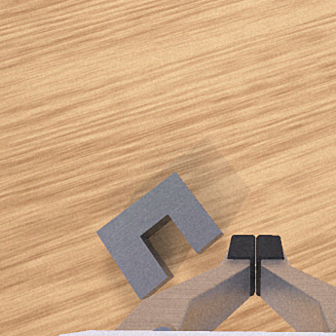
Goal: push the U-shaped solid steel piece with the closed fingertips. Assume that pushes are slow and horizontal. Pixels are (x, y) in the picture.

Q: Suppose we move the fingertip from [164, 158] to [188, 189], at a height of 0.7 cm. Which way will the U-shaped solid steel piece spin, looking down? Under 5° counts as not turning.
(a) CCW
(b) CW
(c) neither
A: b
